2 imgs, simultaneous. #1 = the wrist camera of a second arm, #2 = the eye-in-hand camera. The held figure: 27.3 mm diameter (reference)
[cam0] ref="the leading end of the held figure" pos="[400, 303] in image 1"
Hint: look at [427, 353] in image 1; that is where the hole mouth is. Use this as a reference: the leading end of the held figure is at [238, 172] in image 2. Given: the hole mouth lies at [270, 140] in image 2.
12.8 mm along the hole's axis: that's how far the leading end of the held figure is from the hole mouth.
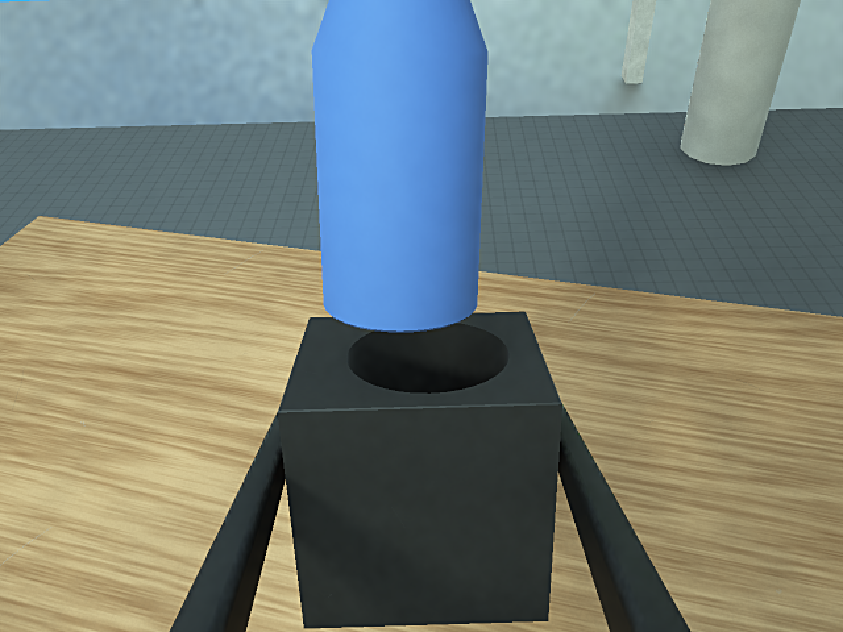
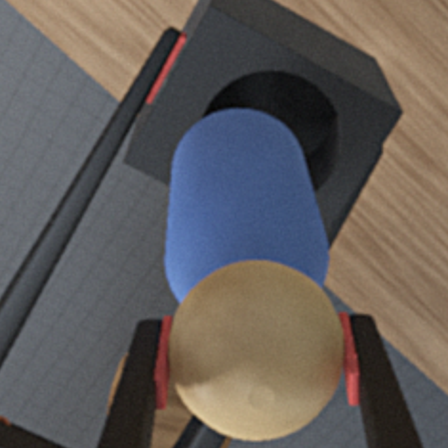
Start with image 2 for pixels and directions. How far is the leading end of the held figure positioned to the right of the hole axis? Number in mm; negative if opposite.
-6.9

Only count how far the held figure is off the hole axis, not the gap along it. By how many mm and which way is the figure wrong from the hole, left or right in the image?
6.9 mm left

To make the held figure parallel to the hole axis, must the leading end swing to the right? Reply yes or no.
yes

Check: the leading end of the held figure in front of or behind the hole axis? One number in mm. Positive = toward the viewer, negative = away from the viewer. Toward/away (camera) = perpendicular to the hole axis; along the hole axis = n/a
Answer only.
-2.2
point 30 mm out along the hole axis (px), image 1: [424, 200]
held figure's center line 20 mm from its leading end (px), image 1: [400, 191]
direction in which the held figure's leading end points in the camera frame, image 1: [-0.01, 0.93, 0.38]
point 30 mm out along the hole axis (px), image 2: [274, 191]
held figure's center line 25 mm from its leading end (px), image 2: [243, 220]
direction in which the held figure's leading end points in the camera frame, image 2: [-0.05, -0.35, 0.93]
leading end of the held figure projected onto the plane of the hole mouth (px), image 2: [239, 151]
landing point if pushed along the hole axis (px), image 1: [403, 367]
